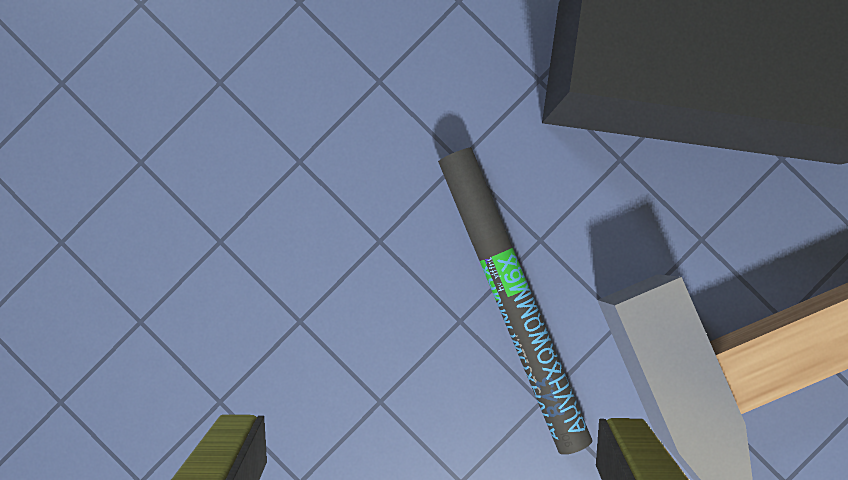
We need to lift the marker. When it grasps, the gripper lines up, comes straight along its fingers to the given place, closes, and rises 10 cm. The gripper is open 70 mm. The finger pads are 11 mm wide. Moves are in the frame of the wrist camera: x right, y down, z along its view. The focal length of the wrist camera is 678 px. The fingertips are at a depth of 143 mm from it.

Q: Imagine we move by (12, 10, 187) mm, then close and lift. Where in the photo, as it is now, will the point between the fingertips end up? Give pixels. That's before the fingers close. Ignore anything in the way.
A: (451, 347)

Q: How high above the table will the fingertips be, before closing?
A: -20 mm

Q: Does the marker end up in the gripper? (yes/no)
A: no

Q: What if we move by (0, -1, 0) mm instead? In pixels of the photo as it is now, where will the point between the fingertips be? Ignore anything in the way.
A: (431, 437)

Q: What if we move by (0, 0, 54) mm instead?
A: (429, 385)

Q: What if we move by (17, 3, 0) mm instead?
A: (511, 453)

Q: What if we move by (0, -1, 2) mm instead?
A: (430, 433)

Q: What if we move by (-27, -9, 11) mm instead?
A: (310, 387)
